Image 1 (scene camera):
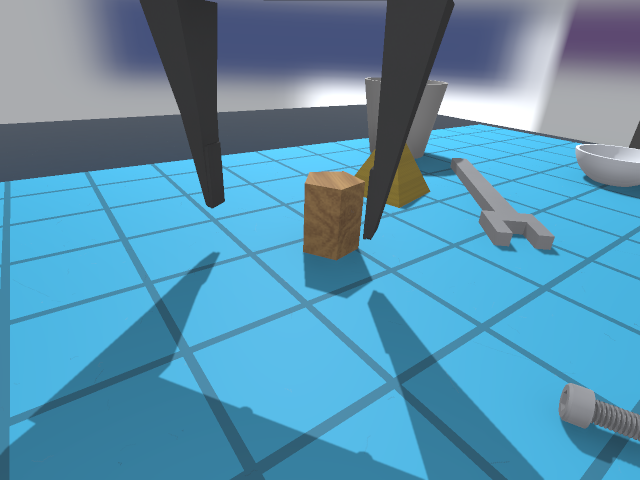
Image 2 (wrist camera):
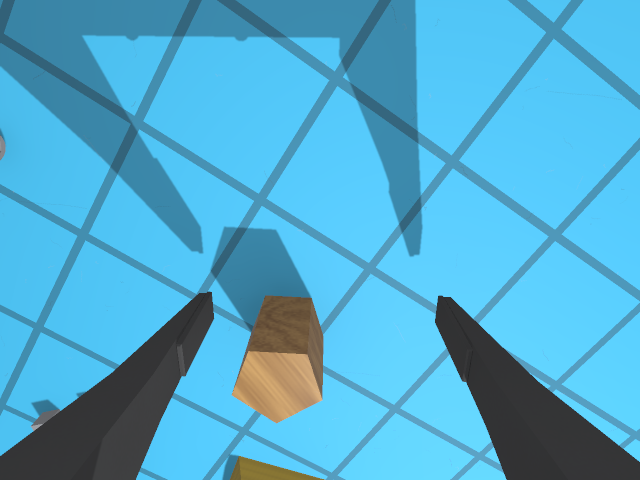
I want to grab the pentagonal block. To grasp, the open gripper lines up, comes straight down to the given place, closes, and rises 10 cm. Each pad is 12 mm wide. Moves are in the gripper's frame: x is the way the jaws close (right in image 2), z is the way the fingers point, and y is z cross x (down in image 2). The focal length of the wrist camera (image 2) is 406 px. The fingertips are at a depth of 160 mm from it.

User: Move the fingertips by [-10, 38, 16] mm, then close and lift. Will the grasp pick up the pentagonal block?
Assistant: No.

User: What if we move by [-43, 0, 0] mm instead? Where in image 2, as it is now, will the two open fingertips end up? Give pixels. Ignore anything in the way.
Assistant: [106, 303] and [327, 306]

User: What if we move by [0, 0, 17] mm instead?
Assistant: [223, 285] and [426, 288]

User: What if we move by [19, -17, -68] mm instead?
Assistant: [213, 389] and [608, 397]

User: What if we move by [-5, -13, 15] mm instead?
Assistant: [208, 259] and [418, 262]

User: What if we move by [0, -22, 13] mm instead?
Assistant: [217, 240] and [434, 244]

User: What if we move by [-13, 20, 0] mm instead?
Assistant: [185, 347] and [398, 351]
